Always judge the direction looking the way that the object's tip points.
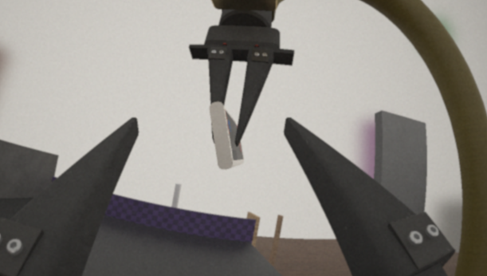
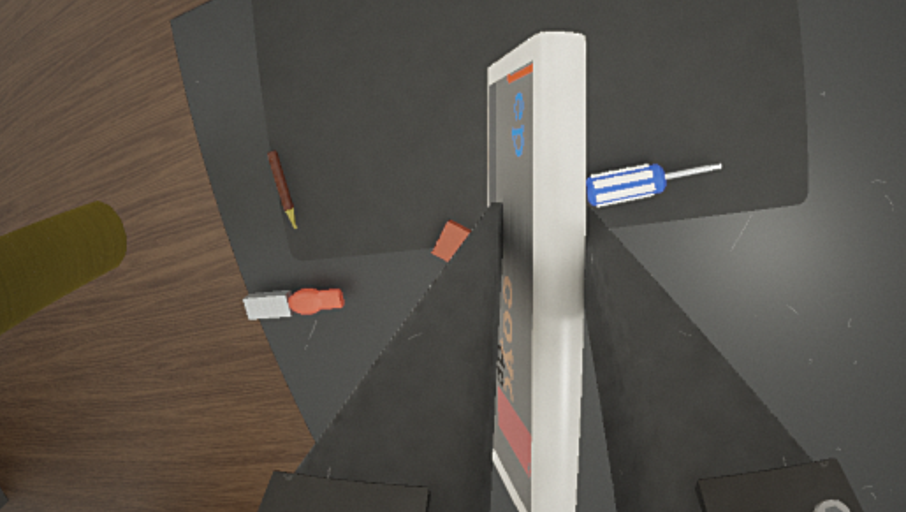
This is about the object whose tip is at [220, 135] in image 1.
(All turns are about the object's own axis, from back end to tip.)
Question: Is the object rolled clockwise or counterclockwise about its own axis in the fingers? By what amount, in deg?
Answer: Clockwise, 16.6°
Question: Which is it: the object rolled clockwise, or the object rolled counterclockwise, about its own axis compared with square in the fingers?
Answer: Clockwise
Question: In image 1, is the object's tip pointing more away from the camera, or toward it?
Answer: Toward
